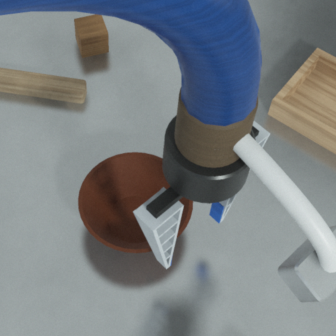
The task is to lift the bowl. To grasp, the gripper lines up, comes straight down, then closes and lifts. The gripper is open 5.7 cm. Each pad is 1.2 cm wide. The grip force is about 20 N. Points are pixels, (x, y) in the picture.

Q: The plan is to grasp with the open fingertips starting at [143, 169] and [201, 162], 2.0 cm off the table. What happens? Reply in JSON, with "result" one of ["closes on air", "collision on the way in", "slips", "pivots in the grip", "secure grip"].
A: {"result": "collision on the way in"}
